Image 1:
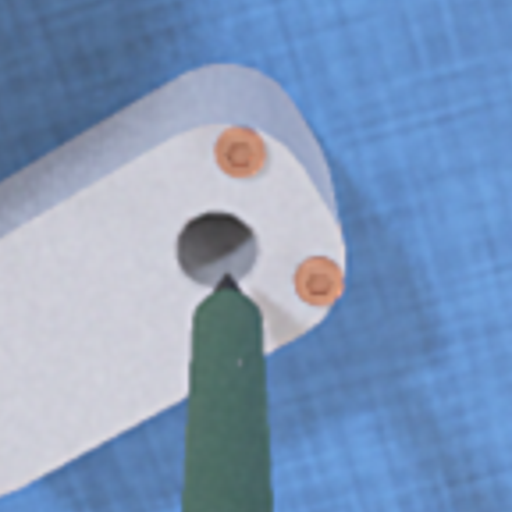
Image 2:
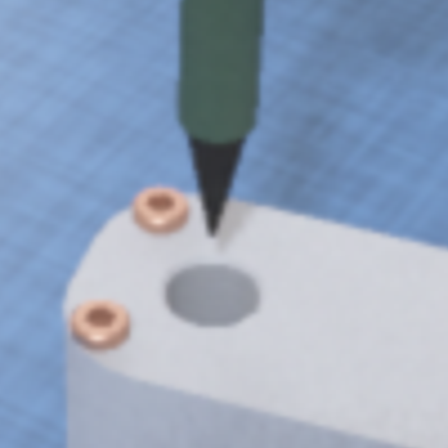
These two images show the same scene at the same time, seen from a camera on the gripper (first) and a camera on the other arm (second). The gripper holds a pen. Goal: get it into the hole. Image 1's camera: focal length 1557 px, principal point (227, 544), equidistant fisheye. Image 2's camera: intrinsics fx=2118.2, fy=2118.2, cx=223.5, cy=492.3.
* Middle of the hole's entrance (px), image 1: (216, 251)
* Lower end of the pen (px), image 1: (227, 275)
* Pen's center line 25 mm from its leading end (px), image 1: (227, 357)
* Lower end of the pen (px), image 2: (212, 236)
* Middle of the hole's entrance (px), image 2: (212, 290)
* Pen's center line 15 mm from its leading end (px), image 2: (217, 120)
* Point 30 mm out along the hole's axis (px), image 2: (223, 58)
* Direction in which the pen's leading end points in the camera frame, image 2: [-0.04, 0.68, 0.74]
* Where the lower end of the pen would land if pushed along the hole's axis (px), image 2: (210, 280)
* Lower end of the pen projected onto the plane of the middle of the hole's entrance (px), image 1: (227, 258)
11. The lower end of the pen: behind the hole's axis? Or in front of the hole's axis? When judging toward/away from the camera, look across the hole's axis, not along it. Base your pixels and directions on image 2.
Behind
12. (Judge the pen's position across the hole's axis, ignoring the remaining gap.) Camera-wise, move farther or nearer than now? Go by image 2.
Nearer
